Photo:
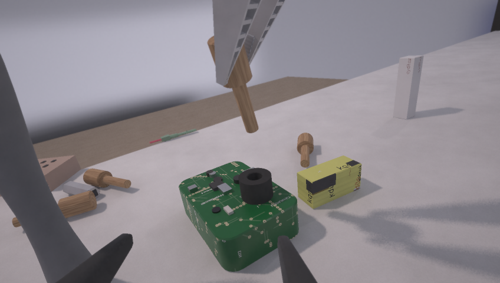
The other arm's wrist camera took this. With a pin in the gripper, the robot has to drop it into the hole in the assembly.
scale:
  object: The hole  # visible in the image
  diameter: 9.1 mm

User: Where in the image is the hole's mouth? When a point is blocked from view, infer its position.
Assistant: [254, 175]
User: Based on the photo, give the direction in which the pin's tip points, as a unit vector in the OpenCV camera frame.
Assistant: [0.26, 0.73, 0.63]
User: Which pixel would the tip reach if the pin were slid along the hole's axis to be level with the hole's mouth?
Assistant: [257, 169]
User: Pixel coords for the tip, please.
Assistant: [252, 129]
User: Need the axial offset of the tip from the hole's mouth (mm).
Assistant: 27
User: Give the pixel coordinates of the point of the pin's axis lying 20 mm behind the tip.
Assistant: [243, 100]
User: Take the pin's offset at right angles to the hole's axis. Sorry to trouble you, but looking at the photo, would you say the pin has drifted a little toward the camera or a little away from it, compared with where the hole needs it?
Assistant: away
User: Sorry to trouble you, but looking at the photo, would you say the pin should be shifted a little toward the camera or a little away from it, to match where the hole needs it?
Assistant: toward
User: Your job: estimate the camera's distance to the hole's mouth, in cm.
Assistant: 15.3 cm
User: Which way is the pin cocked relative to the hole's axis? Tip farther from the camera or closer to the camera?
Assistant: farther
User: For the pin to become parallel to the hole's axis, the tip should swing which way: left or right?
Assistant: left
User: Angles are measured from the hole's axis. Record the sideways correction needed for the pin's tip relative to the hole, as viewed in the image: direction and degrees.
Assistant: Left, 8°
